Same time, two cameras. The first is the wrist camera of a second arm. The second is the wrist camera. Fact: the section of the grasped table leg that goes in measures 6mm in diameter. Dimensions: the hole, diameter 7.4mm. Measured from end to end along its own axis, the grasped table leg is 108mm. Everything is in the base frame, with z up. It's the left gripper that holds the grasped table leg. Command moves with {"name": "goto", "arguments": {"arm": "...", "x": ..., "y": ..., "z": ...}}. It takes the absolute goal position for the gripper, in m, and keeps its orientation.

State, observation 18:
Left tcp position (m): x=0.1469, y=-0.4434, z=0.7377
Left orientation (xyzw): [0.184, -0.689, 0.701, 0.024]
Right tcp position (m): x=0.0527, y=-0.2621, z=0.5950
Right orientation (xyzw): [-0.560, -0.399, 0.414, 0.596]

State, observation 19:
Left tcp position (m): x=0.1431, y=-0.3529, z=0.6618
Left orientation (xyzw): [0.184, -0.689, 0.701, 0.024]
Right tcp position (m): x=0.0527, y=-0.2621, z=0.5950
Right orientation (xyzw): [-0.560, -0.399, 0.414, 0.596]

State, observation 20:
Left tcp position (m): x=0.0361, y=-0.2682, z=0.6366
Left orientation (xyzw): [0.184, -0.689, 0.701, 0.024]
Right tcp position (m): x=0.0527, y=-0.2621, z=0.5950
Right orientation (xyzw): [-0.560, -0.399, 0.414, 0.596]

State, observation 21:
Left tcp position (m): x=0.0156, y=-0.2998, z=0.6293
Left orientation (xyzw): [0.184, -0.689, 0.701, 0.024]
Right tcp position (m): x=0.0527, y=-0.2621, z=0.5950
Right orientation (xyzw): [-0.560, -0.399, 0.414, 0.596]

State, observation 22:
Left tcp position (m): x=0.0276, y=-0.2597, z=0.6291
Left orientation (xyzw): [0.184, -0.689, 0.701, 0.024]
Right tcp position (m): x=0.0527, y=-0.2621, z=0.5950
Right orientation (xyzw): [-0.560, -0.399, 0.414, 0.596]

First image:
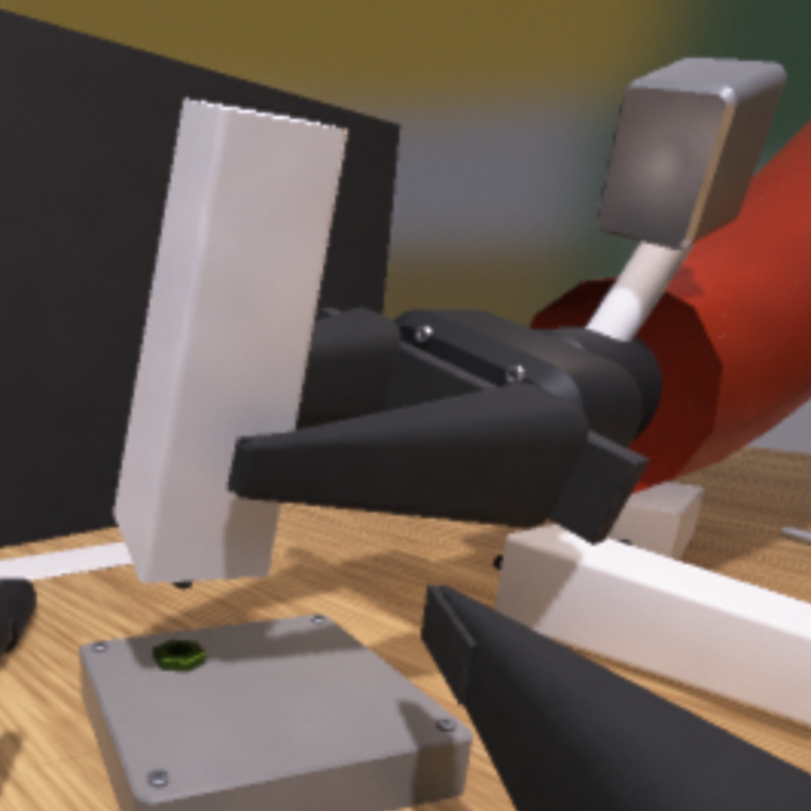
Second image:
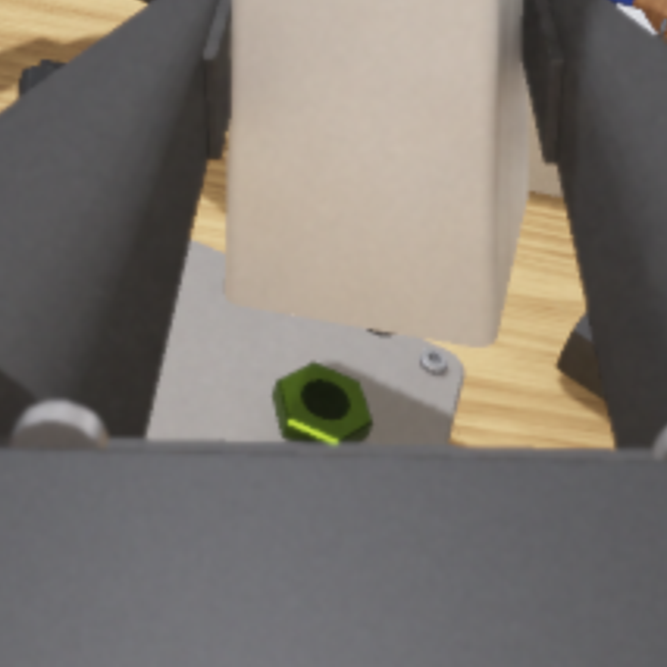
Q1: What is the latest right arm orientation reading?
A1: [-0.560, -0.399, 0.414, 0.596]
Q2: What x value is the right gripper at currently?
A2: 0.0527
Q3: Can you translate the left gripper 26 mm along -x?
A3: {"name": "goto", "arguments": {"arm": "left", "x": 0.0016, "y": -0.2597, "z": 0.6291}}
